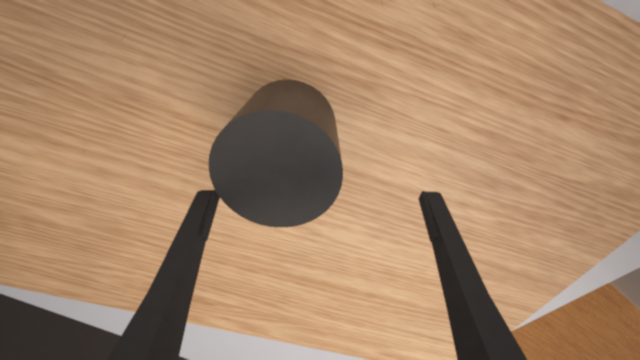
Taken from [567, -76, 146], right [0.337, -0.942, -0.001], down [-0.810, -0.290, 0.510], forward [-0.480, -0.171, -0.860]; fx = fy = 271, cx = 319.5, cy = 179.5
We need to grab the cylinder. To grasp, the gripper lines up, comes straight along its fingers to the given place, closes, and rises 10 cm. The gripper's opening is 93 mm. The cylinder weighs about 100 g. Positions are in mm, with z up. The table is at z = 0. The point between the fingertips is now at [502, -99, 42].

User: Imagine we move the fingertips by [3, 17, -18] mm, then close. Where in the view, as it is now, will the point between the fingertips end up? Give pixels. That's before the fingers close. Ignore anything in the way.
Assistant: [289, 160]

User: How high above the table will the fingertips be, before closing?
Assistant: 23 mm

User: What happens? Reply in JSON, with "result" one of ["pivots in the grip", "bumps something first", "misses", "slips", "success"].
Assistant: {"result": "success"}
